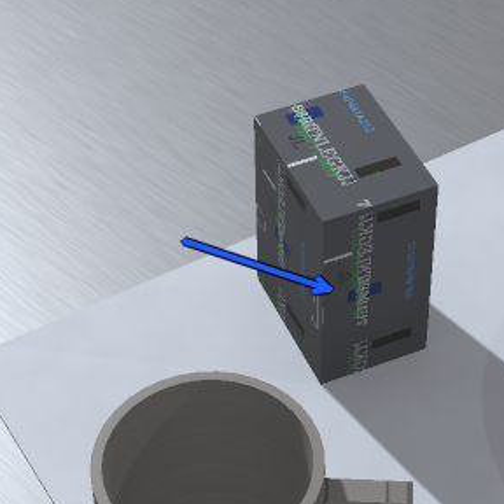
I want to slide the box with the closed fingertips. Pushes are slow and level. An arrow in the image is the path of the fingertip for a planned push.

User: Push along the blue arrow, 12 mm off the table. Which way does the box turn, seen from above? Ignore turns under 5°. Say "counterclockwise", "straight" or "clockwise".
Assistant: clockwise
